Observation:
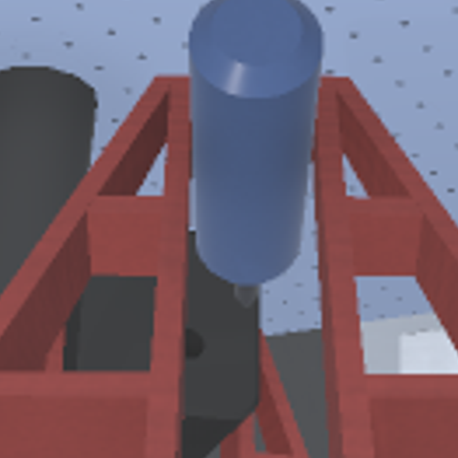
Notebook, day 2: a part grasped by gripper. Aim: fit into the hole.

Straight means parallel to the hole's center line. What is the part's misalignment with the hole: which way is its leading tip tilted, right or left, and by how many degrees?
Right, 19 degrees
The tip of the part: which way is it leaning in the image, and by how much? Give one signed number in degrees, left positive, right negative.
-19°
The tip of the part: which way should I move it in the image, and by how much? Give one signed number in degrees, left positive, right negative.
19°
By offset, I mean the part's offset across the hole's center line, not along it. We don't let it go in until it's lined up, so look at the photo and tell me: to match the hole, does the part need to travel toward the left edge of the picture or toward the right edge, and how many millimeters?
Toward the left edge, 2.7 mm
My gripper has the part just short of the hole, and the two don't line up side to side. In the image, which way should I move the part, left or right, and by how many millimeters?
Left, 2.7 mm
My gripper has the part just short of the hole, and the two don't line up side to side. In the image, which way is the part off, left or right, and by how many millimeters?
Right, 2.7 mm
